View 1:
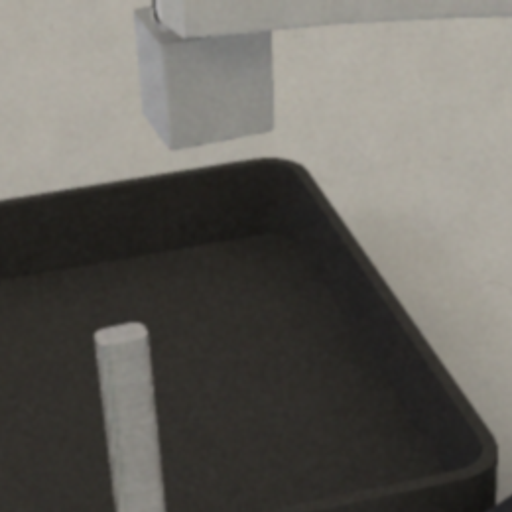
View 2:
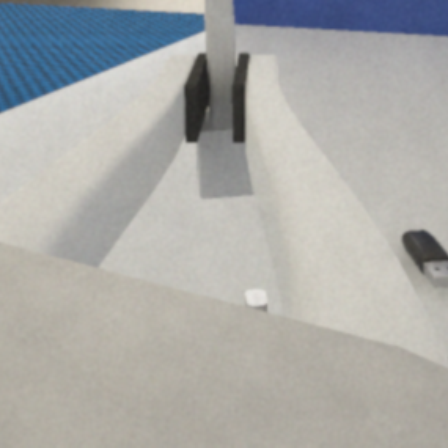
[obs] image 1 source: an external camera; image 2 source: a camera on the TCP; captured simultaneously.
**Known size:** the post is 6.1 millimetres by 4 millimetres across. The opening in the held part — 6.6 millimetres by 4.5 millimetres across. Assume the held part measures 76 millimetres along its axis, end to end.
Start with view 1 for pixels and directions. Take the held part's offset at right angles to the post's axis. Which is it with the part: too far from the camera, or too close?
Too close to the camera, 3 mm.
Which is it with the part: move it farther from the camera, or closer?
Move it farther from the camera, 3 mm.
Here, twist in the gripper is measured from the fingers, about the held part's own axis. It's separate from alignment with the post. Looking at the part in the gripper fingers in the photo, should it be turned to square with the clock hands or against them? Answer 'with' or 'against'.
with
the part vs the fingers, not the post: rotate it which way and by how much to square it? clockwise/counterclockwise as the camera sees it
clockwise, 8°
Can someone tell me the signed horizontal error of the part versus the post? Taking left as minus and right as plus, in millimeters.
+12 mm
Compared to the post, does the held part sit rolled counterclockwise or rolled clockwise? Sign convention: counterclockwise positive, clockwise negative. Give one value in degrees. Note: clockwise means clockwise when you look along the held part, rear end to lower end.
0
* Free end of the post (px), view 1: (120, 334)
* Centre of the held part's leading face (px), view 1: (208, 122)
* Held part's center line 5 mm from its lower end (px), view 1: (205, 79)
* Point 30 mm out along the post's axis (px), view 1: (94, 96)
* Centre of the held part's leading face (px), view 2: (226, 184)
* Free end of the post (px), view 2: (256, 297)
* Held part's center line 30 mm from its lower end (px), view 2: (219, 18)
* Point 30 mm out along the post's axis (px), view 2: (254, 149)
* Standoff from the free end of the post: 27 mm
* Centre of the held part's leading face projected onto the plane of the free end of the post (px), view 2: (228, 329)
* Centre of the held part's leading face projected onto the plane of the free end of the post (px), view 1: (223, 340)
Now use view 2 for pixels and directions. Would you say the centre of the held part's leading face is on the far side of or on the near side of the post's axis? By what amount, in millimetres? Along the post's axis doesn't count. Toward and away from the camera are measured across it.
Near side, 11 mm
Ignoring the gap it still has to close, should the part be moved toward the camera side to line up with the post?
No
